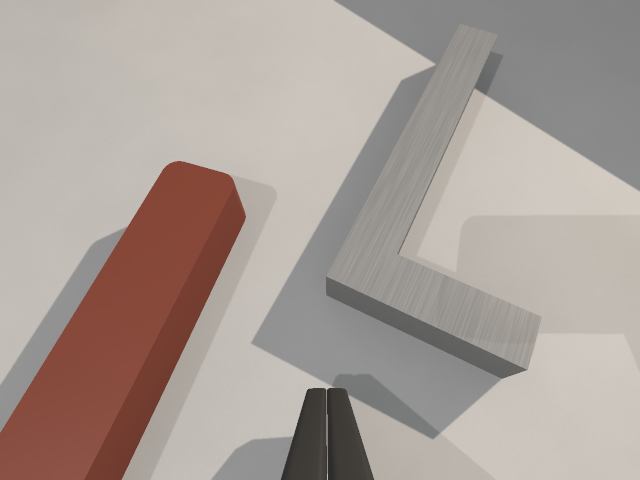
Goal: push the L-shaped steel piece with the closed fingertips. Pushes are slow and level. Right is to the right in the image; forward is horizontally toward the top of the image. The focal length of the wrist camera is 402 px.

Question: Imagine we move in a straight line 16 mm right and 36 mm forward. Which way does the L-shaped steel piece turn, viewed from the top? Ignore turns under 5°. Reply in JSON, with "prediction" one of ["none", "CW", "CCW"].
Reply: {"prediction": "none"}
